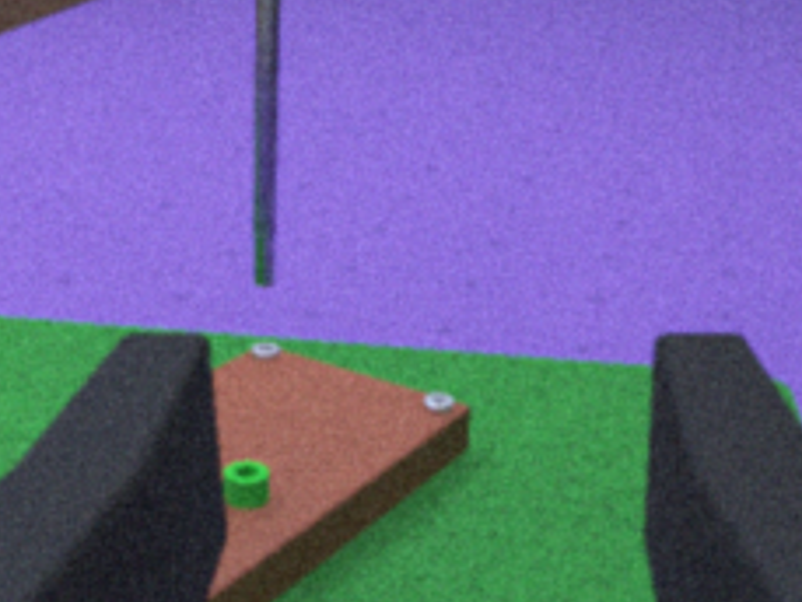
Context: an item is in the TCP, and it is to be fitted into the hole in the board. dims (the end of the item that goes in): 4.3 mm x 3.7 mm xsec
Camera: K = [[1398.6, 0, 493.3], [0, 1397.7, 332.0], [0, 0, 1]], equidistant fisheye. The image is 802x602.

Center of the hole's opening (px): [246, 471]
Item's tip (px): [264, 284]
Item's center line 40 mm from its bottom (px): [266, 70]
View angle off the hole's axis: 61°
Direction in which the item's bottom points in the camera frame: [-0.07, 0.90, 0.43]
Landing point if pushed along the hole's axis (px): [265, 485]
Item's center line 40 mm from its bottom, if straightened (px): [267, 68]
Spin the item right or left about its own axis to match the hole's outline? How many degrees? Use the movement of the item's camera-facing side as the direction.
Hard to tell from this view: probably between 51° left and 18° right. I'd look again from closer, or from another side.
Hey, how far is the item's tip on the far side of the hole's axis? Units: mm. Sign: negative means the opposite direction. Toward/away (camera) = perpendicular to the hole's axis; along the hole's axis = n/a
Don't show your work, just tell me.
-5.5
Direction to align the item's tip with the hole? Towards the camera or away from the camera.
Away
